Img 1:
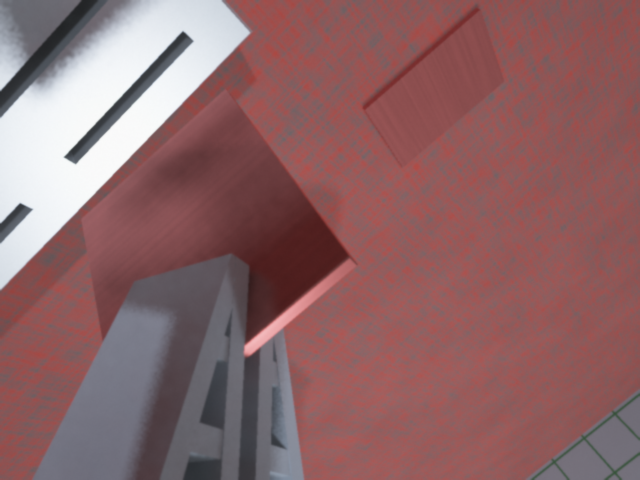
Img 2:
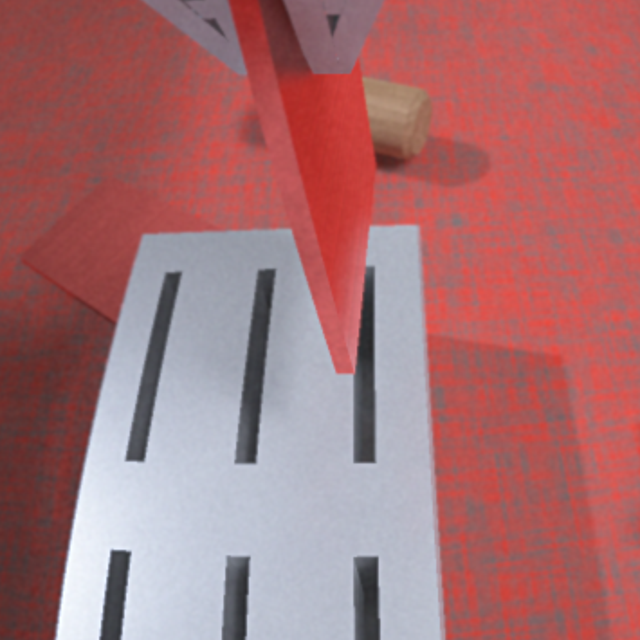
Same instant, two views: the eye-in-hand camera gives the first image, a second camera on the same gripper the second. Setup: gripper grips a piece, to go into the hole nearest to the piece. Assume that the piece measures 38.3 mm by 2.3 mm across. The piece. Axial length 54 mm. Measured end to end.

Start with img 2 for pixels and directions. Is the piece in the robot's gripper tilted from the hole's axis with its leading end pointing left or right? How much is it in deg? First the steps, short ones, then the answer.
Leading end at (358, 258)
20 mm back along its center line: (335, 145)
If it were straight, that would be at (349, 145)
The difference has a component of 14.2 px left
At about 8.41 px/mm, that's 14.2 / 8.41 = 1.7 mm
Its back end leans asin(1.7 / 20) = 5° that way, so its leading end points right
=> 5° right
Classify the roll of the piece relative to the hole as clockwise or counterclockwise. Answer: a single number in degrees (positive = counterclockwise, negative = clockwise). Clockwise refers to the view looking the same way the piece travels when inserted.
-4
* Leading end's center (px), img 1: (156, 158)
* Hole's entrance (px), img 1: (127, 100)
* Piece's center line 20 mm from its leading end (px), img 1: (178, 213)
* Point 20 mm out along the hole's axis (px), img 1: (149, 145)
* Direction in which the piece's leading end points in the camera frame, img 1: [-0.40, -0.58, 0.71]
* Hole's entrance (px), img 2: (364, 355)
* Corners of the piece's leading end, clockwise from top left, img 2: (362, 169), (376, 168), (355, 375), (336, 375)
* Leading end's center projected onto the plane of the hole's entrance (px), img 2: (367, 356)
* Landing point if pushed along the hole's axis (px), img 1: (129, 101)
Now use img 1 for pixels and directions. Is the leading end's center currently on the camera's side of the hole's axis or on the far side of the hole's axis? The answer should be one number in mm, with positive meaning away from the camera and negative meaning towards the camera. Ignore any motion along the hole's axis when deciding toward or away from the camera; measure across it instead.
0.5
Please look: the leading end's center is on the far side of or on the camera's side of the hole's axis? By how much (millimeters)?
0.5 mm to the far side
